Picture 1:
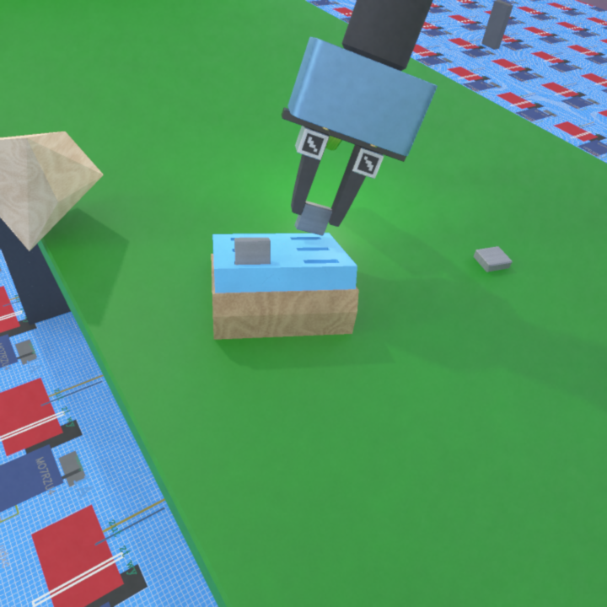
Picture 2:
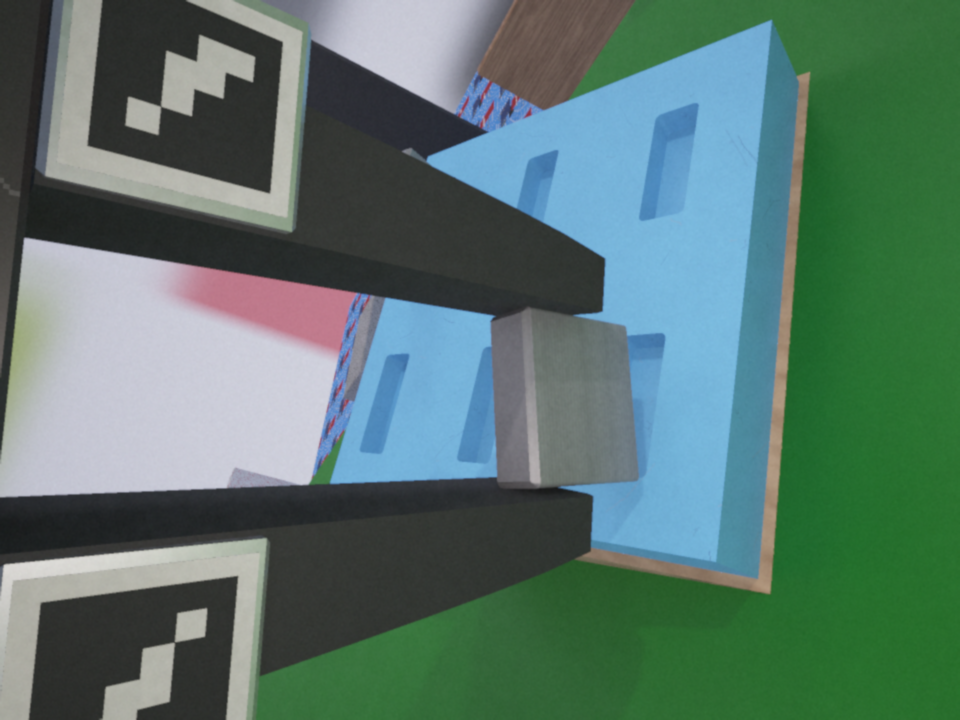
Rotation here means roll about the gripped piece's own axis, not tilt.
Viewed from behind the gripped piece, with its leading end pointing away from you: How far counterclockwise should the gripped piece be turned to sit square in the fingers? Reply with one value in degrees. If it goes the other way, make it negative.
-9
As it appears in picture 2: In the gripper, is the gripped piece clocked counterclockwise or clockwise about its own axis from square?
counterclockwise
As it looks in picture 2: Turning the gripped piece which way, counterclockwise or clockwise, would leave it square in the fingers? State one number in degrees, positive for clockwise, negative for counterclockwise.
9
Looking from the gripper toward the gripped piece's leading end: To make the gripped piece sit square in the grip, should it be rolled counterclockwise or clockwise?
clockwise
